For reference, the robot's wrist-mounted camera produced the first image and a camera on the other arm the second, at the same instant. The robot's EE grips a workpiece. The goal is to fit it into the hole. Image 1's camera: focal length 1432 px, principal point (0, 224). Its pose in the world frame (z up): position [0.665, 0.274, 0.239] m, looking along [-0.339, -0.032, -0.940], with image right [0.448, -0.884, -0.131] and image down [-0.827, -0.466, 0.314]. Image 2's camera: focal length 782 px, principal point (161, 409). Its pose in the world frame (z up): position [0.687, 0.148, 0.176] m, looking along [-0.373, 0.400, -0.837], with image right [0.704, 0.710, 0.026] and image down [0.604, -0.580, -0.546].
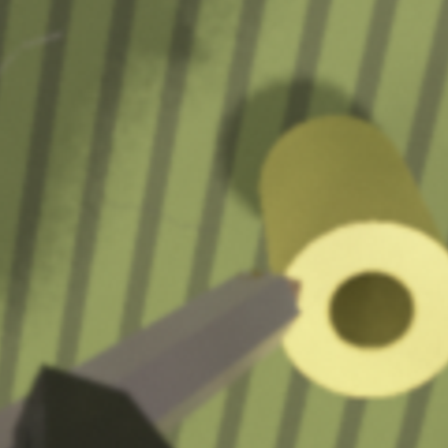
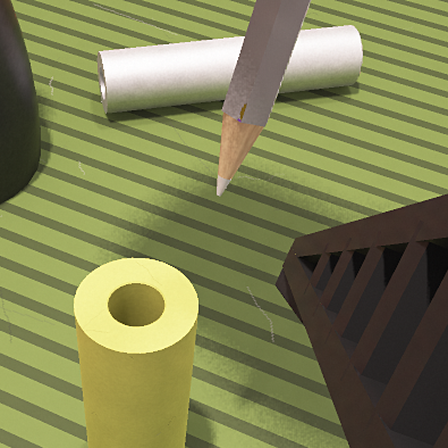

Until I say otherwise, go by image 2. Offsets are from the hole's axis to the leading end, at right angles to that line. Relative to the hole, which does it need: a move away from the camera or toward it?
toward

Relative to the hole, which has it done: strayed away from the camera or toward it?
away

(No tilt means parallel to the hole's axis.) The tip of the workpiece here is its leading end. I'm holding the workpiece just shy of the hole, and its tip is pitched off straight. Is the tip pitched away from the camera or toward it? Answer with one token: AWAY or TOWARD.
TOWARD

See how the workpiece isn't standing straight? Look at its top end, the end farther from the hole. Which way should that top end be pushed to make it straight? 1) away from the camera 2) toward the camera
2

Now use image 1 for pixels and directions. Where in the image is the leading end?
(299, 282)

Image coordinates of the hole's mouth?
(371, 311)

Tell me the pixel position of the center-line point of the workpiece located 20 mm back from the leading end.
(247, 317)

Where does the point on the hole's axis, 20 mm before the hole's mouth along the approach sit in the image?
(390, 373)

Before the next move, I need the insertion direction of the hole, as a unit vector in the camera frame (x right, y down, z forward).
[0.13, -0.31, 0.94]

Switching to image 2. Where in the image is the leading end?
(218, 194)

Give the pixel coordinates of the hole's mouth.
(136, 303)

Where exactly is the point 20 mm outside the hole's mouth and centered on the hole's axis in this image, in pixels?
(136, 228)

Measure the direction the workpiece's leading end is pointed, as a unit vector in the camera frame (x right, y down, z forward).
[-0.26, 0.74, 0.62]

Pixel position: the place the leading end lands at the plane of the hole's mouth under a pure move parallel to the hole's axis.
(209, 277)

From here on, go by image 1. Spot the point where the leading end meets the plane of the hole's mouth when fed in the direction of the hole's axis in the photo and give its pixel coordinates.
(288, 224)

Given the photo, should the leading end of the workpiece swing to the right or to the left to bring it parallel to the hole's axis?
Left

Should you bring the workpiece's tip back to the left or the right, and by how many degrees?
The left, 16°
